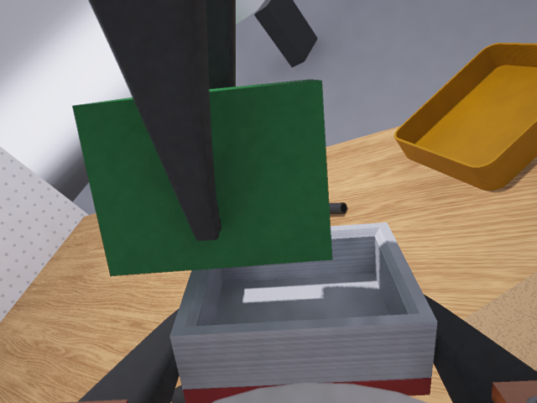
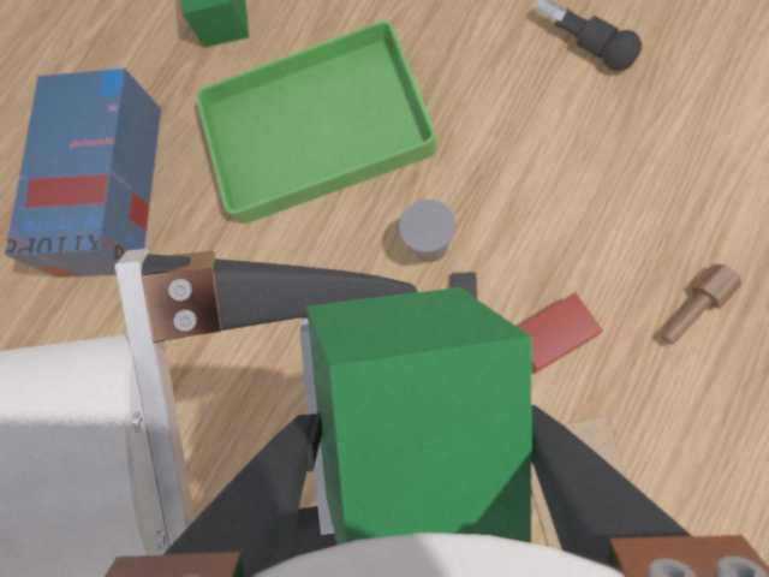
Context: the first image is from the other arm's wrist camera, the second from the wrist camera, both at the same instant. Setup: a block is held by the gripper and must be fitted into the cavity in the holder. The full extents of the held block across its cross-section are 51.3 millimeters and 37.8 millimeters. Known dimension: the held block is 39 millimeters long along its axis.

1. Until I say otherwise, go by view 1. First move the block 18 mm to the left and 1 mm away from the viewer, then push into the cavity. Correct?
Not yet. That move goes the wrong way. Swing the block's tail end 8° toward the viewer, pivoting on its leading end. Shift the block 18 mm to the right and 1 mm away from the viewer. Then slide it straight in.
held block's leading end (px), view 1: [229, 237]
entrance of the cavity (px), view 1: [296, 269]
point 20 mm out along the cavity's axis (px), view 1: [292, 206]
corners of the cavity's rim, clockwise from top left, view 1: [215, 241], [374, 230], [408, 308], [194, 320]
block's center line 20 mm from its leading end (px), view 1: [220, 165]
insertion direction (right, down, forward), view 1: [0.09, 0.91, 0.42]
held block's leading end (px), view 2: [391, 394]
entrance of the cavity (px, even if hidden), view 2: [398, 430]
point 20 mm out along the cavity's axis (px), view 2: [406, 470]
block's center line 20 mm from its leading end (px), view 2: [413, 431]
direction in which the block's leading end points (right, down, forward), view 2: [-0.23, -0.24, 0.94]
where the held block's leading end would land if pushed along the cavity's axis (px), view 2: [386, 373]
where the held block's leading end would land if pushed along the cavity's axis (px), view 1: [235, 277]
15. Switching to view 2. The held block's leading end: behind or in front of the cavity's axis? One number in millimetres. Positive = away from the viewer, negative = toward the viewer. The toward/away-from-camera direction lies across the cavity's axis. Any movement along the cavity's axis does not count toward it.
-18
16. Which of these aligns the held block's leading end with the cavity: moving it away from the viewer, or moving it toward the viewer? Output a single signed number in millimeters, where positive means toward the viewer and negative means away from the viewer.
-18
